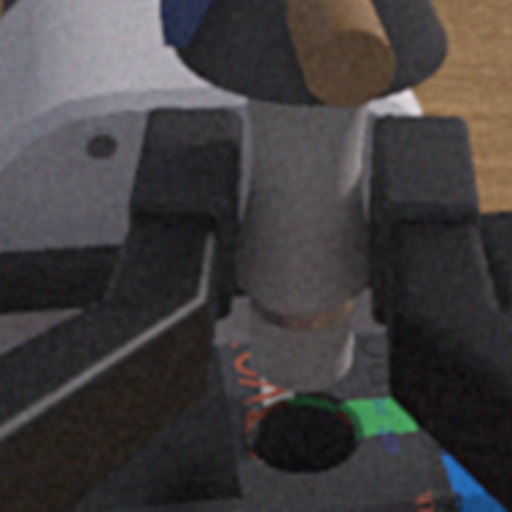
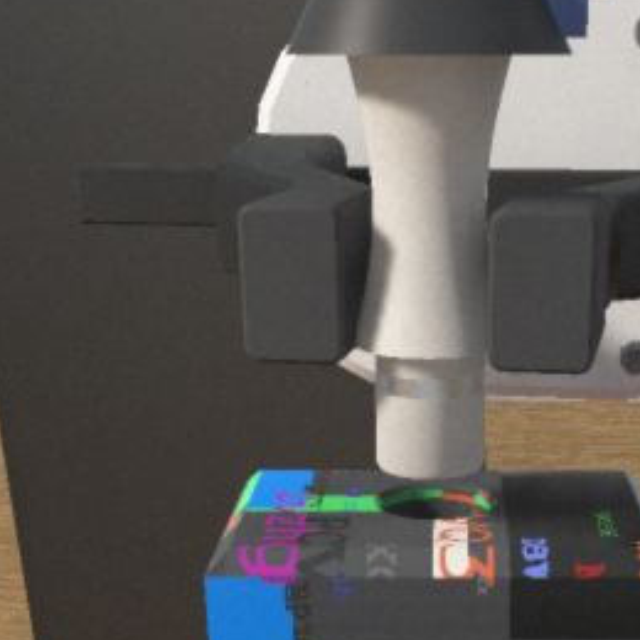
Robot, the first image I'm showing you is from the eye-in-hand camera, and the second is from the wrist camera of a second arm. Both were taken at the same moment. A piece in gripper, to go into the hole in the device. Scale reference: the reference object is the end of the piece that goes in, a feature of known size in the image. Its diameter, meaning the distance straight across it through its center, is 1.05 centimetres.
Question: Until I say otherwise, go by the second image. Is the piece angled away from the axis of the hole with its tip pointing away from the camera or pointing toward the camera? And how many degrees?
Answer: 0°

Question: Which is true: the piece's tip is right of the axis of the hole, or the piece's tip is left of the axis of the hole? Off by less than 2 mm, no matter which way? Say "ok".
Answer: ok

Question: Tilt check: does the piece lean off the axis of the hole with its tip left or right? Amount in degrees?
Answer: 0°

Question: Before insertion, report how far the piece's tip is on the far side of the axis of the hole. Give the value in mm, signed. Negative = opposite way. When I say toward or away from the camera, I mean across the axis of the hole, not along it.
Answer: -4.6

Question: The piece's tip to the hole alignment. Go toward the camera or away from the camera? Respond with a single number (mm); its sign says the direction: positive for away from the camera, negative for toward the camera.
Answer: 4.6

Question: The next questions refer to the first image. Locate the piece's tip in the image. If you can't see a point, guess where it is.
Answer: [300, 358]

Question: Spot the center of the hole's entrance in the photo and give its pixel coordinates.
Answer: [301, 429]

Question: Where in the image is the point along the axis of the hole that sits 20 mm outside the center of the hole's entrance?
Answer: [307, 267]

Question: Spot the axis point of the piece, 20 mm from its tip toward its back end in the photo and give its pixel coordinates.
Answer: [305, 193]

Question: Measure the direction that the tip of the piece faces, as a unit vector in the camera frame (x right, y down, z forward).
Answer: [-0.02, 0.89, 0.46]

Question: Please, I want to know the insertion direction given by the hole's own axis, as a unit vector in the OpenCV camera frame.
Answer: [-0.02, 0.89, 0.46]

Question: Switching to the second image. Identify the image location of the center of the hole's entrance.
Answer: [435, 500]

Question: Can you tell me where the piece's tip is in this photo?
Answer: [430, 464]

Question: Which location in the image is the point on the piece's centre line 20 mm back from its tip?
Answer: [429, 253]

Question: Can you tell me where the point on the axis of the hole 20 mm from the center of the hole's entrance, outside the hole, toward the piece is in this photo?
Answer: [434, 302]

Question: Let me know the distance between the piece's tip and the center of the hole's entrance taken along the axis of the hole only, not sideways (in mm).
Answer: 5.2 mm

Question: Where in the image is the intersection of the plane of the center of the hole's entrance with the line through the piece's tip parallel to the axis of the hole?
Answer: [430, 514]

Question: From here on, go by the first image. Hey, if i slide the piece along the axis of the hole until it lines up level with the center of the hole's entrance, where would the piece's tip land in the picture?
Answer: [298, 398]
